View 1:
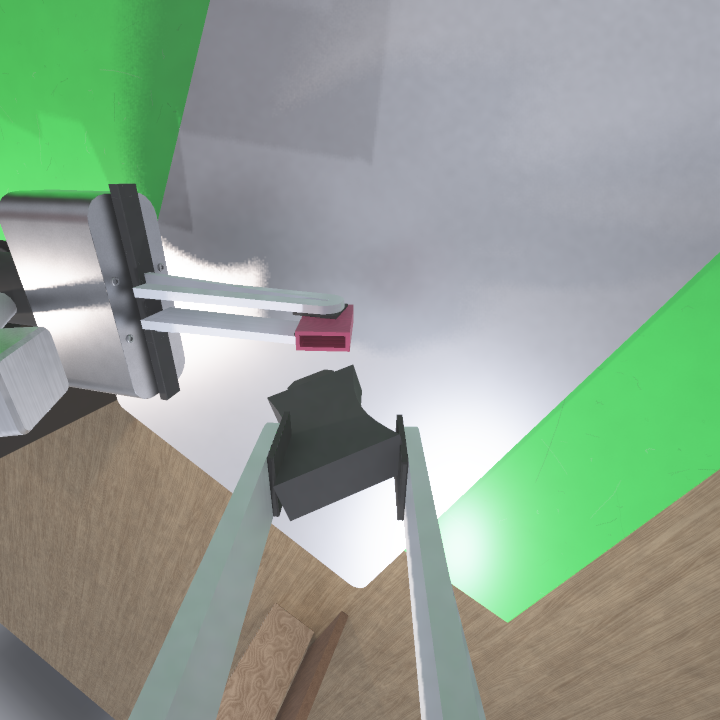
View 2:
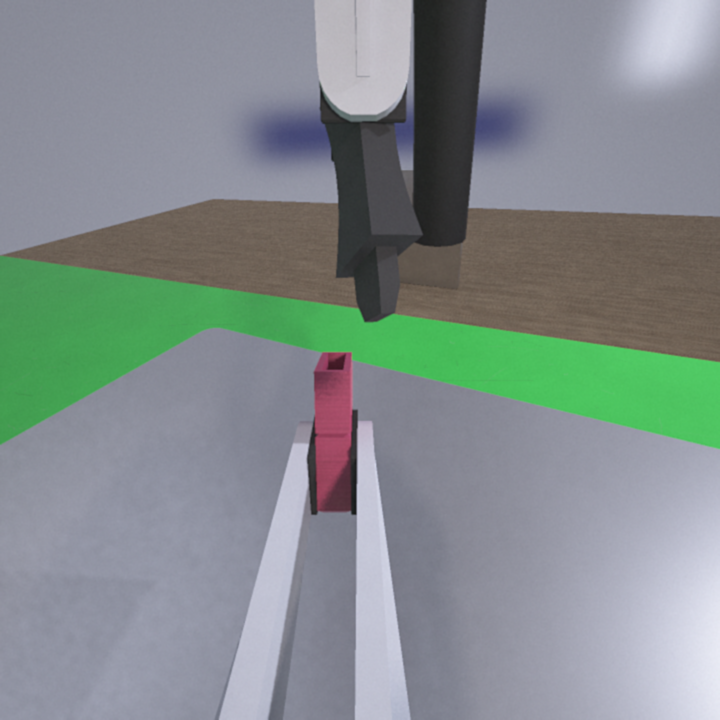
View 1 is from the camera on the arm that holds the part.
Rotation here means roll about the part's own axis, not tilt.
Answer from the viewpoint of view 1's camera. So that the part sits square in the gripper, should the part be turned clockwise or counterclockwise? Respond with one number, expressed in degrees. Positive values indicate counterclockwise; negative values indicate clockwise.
-18.1
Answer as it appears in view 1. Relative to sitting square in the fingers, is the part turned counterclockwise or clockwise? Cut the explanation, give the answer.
counterclockwise
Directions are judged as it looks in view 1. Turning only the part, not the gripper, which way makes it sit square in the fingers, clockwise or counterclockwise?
clockwise
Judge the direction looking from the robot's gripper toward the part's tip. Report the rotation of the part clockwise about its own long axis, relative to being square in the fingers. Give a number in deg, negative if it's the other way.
-18.1
